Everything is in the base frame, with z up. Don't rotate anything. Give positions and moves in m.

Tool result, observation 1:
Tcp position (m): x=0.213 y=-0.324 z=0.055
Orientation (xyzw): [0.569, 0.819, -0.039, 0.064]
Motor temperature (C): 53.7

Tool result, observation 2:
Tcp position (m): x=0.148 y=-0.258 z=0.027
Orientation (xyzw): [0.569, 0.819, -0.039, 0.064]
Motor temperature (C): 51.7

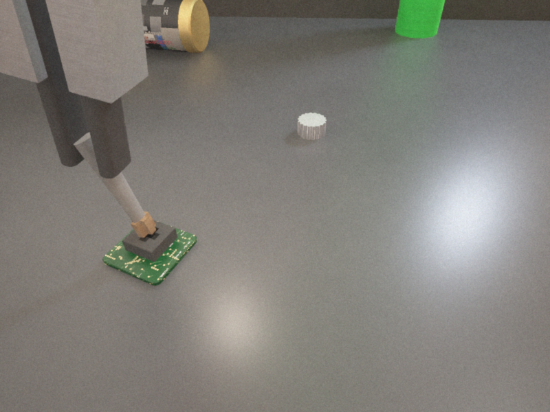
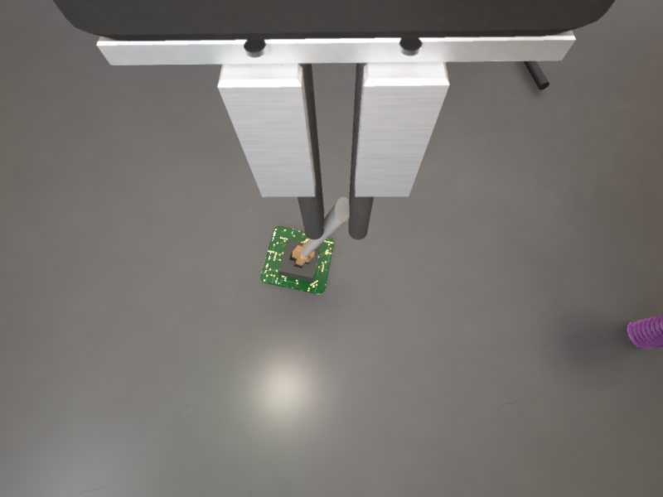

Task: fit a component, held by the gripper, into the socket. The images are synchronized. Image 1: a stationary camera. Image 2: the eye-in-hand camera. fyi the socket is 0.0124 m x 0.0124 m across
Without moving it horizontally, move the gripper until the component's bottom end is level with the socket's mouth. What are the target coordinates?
x=0.148 y=-0.258 z=0.025
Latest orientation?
[0.569, 0.819, -0.039, 0.064]
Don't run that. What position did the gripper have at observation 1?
x=0.213 y=-0.324 z=0.055
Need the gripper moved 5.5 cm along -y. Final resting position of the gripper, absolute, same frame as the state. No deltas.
x=0.148 y=-0.313 z=0.027
